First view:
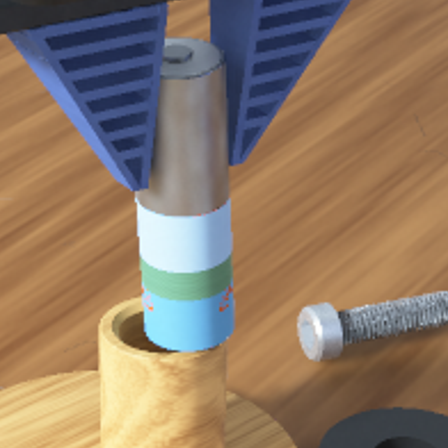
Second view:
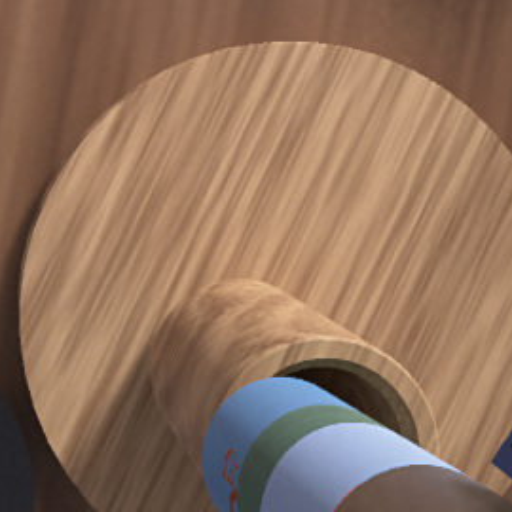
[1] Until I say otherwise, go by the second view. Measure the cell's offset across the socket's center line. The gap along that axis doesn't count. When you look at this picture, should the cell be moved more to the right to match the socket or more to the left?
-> right

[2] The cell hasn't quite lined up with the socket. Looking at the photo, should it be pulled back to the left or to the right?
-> It should be pulled back to the right.

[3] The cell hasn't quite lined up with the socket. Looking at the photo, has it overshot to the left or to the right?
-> It has overshot to the left.

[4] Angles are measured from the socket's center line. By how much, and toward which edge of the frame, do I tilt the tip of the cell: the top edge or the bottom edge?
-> 3° toward the top edge

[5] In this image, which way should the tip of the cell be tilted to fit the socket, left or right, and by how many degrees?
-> Right, 2 degrees

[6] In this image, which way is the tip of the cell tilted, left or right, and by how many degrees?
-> Left, 2 degrees

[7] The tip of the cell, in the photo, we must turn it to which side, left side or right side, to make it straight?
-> right
